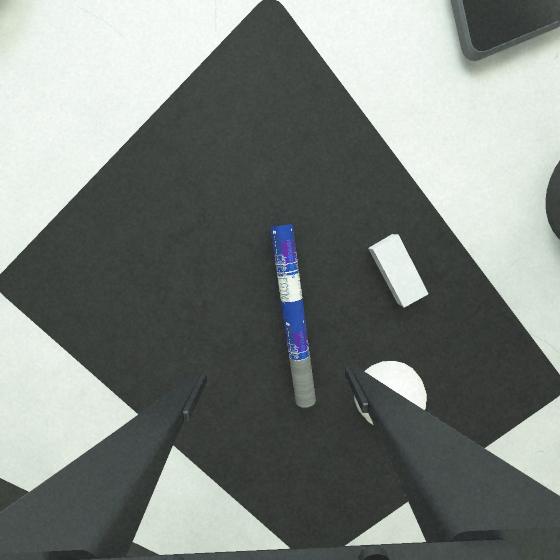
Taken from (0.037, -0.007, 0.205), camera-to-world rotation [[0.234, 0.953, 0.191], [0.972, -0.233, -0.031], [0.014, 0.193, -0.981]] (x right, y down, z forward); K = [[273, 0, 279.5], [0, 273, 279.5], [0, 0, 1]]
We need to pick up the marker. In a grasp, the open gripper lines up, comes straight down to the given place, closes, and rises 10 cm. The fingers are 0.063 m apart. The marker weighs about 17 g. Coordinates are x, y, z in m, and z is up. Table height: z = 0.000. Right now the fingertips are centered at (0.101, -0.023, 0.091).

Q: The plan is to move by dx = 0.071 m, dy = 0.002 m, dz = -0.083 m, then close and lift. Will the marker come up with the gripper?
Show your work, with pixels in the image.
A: Open fingertips: (260, 398) and (338, 394)
Their height above the table: 0.008 m
Way in: clear.
The fingers overlap it by 0.008 m from their tips.
Width at the pads: 0.015 m
Once gripped, the pads press on it head-on.
Weight: about 17 g
Center of mass: (294, 319), 0.066 m horizontally from the middle of where it's gripped
The pads can hold that.
Answer: Yes.
